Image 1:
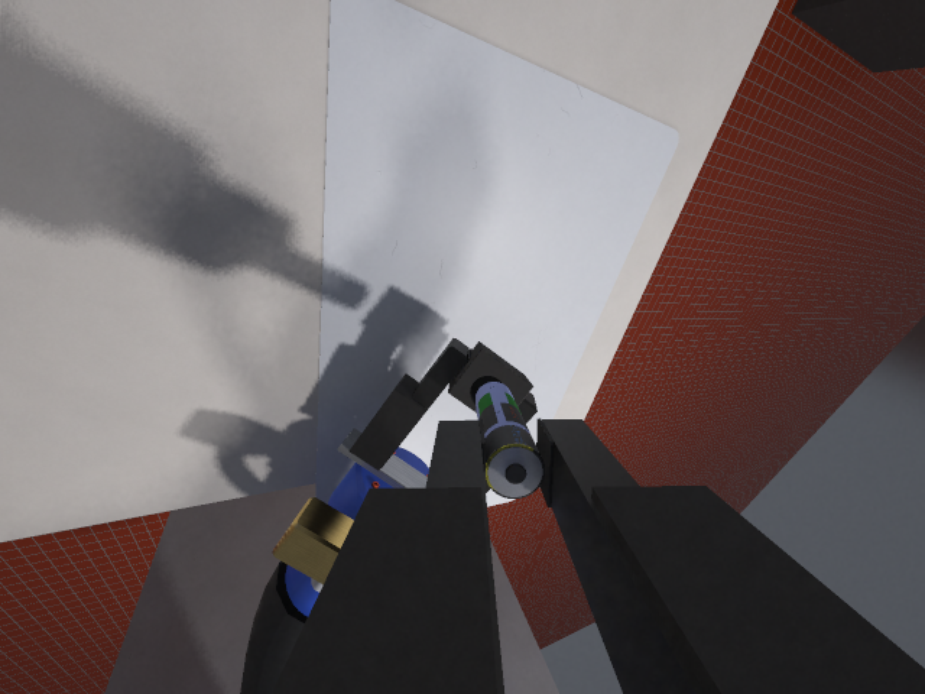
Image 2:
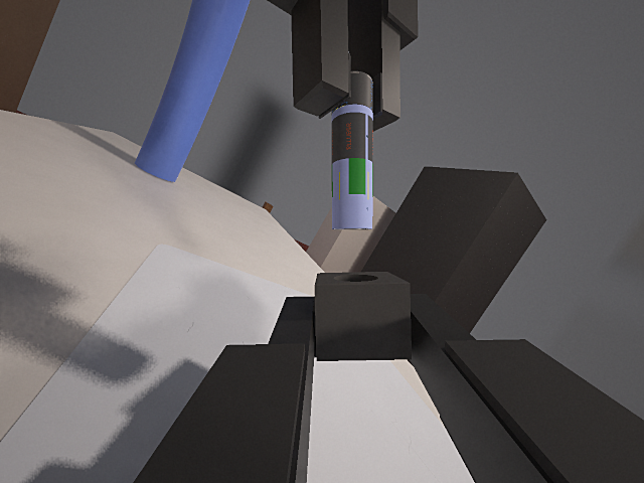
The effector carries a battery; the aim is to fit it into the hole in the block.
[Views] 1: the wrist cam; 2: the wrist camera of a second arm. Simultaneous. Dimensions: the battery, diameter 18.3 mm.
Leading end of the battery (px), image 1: (493, 399)
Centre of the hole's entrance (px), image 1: (487, 392)
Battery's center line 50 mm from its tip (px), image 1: (508, 448)
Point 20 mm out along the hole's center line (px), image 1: (490, 404)
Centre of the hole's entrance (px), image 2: (355, 277)
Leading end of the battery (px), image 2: (352, 229)
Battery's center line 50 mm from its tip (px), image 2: (351, 118)
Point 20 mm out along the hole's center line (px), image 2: (354, 232)
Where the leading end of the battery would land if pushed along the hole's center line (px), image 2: (353, 276)
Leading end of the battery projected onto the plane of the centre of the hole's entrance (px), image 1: (489, 387)
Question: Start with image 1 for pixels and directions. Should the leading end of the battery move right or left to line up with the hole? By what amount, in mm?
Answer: Left, 2.1 mm
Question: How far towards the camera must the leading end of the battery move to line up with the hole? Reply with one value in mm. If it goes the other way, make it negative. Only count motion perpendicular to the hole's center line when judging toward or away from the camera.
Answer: -2.6
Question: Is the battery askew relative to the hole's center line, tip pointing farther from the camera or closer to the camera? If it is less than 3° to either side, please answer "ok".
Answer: ok
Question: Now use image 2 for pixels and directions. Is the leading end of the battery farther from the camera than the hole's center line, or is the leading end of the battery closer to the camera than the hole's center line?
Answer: Farther
